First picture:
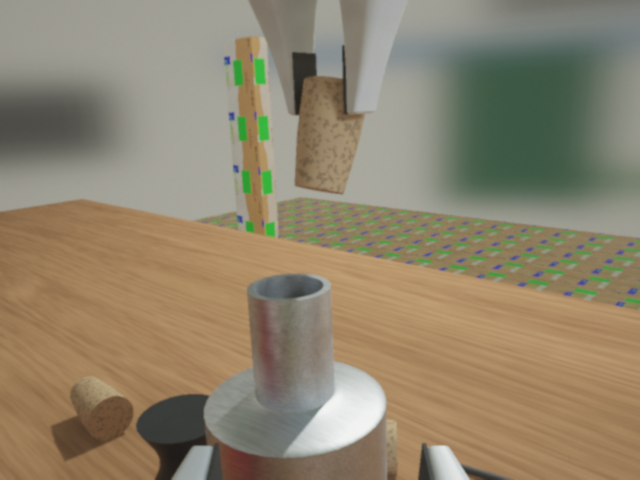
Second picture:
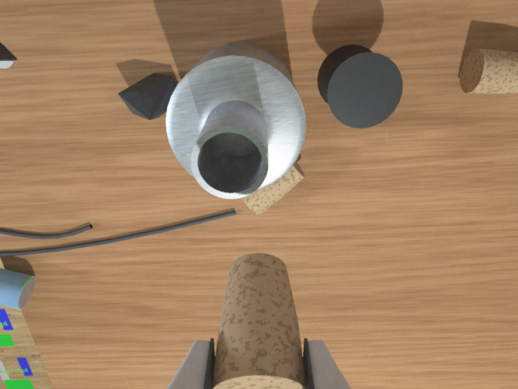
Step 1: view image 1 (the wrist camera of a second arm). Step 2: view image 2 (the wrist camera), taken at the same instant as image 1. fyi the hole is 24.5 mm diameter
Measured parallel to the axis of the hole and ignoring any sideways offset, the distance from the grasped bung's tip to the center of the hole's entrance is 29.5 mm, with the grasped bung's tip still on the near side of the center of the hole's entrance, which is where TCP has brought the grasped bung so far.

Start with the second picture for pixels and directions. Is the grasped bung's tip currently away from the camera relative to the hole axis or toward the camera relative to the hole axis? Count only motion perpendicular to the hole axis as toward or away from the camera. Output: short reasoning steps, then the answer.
The second picture: tip at (258, 270), hole at (230, 163)
The first picture: tip at (318, 189), hole at (288, 286)
Let g be the gap along the axis, d the offset away from the second picture's camera, and s the offset to the right in the second picture
s ≈ 12.9 mm
In the second picture it looks 33.8 mm out along the axis: 0.38 g + 0.92 d - 0.11 s = 33.8
In the first picture it looks 36.3 mm out along the axis: 0.95 g + 0.19 d + 0.27 s = 36.3
Solving: g = 29.3 mm, d = 26.2 mm
So: Away

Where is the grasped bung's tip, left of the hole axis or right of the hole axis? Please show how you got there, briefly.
Tip at (258, 270), hole at (230, 163)
Gap along the axis ≈ 29.5 mm
Pushed straight in, it lands at (258, 226)
Its miss has a component of 33.0 px right
Scale that way ≈ 2.55 px/mm
Offset = 33.0 / 2.55 = 12.9 mm
So: Right

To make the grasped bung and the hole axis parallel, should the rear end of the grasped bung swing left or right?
Left

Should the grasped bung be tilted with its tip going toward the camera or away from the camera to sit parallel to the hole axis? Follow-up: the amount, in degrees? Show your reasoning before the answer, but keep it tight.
Tip at (258, 270)
30 mm back along its center line: (258, 358)
If it were straight, that would be at (258, 338)
The difference has a component of 23.3 px away from the camera
At about 2.62 px/mm, that's 23.3 / 2.62 = 8.9 mm
Its rear end leans asin(8.9 / 30) = 17° that way, so its tip points toward the camera
So: Away, 17°
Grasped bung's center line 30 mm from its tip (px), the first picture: (332, 112)
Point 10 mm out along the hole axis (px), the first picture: (287, 259)
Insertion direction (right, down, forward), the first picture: [0.04, 0.97, 0.26]
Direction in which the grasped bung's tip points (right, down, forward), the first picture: [-0.17, 0.98, 0.04]
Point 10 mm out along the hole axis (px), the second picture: (228, 174)
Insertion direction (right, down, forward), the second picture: [0.00, -0.44, 0.90]
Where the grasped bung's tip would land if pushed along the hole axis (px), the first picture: (321, 263)

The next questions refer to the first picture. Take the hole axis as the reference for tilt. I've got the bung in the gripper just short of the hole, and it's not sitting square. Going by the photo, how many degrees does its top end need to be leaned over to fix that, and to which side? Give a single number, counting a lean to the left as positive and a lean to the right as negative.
13°
